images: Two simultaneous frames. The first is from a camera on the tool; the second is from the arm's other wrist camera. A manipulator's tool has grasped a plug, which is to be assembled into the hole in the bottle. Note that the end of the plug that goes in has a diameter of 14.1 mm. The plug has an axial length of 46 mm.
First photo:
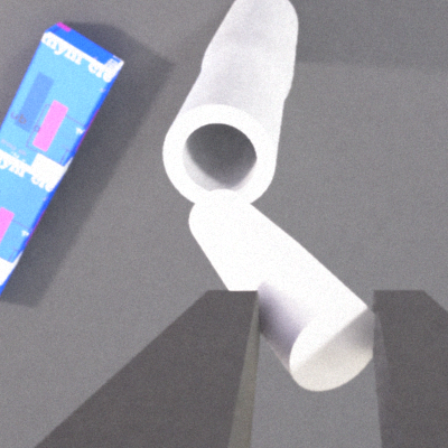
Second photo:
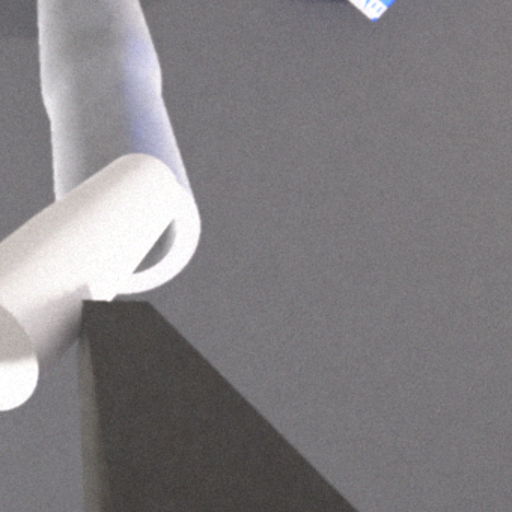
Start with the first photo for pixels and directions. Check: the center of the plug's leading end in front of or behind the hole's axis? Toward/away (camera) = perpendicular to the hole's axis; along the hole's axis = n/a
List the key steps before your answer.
The first photo: tip at (218, 217), hole at (219, 159)
The second photo: tip at (140, 192), hole at (128, 234)
Let g be the gap along the axis, d the offset away from the first photo's camera, and s the offset to the right in the first photo
s ≈ 3.0 mm
In the first photo it looks 10.7 mm out along the axis: 0.39 g + 0.92 d - 0.03 s = 10.7
In the second photo it looks -5.4 mm out along the axis: 0.5 g - 0.72 d - 0.48 s = -5.4
Solving: g = 5.6 mm, d = 9.4 mm
Answer: Behind
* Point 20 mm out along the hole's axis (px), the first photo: (205, 203)
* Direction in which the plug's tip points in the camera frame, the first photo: [-0.48, -0.46, 0.75]
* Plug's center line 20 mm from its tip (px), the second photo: (79, 251)
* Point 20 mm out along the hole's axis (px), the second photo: (141, 306)
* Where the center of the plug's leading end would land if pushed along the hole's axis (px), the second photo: (137, 175)
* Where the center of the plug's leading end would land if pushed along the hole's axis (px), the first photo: (221, 205)
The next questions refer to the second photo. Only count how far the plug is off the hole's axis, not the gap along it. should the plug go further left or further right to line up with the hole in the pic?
further left
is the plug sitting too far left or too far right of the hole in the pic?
too far right
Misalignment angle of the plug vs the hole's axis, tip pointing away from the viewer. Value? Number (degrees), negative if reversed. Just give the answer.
+10
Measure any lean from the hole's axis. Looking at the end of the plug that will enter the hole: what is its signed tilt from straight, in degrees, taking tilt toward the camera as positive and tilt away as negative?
-10°
